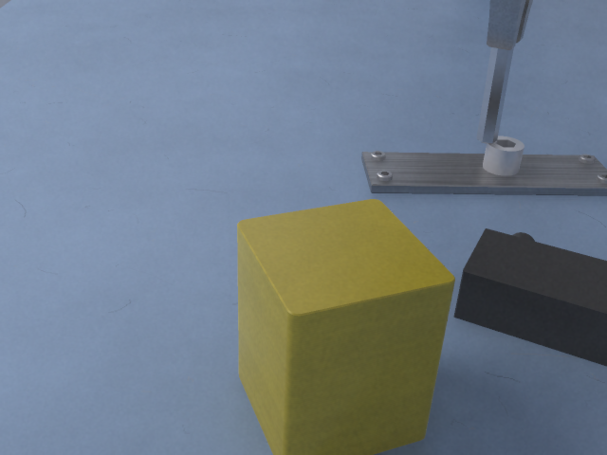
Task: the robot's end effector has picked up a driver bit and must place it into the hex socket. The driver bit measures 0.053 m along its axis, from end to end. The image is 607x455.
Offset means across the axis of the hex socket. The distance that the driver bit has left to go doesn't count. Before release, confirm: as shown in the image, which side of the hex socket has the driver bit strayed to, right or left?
Left
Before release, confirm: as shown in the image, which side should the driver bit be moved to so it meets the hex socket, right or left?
Right
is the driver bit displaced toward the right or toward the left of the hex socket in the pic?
toward the left
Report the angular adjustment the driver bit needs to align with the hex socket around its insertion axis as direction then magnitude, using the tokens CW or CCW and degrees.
CCW 13
